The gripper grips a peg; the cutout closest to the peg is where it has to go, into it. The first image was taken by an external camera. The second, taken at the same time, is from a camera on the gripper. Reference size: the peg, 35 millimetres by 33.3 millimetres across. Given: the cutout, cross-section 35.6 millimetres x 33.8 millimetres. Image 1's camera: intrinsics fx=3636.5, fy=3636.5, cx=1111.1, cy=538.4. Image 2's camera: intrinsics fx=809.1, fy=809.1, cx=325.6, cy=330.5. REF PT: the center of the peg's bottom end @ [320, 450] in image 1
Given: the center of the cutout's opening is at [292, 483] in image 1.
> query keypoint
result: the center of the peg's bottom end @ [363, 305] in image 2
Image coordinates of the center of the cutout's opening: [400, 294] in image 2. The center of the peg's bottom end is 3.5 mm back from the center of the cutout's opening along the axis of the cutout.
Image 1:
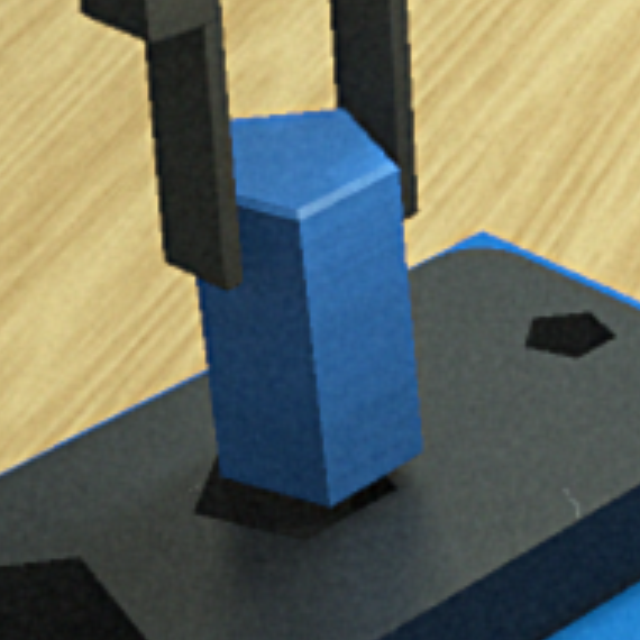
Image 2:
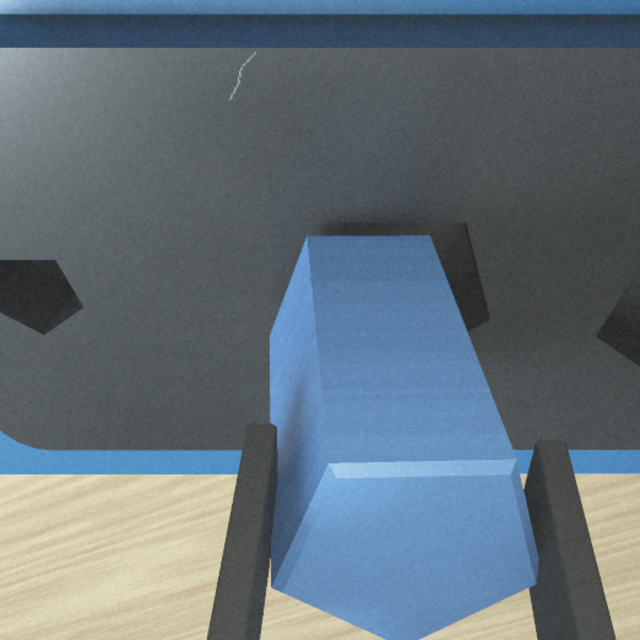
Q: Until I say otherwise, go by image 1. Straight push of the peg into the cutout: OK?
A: Not yet. Swing the peg's back end 4° away from the viewer, pivoting on its tip. Shift the peg 5.2 mm to the left and 4.7 mm toward the viewer. Then slide it straight in.

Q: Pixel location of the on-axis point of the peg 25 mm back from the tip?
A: [307, 333]

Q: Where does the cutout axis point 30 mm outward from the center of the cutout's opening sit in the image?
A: [278, 336]

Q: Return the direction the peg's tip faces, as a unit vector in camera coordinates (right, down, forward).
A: [-0.05, 0.79, 0.61]

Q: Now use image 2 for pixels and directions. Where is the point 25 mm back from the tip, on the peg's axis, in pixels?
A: [379, 385]

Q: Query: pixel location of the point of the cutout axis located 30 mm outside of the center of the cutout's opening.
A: [414, 395]

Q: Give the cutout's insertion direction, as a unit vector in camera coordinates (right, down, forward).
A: [0.00, -0.57, 0.82]

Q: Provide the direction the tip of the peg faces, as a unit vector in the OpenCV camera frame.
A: [-0.06, -0.54, 0.84]

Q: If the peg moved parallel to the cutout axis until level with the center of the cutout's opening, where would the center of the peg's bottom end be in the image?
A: [362, 295]

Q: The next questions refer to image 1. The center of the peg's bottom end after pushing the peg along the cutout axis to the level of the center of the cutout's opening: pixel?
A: [321, 467]

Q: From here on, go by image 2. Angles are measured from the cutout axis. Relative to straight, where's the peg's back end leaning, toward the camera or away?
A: It's leaning toward the camera.

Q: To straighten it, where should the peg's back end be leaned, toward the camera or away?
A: It should be leaned away from the camera.
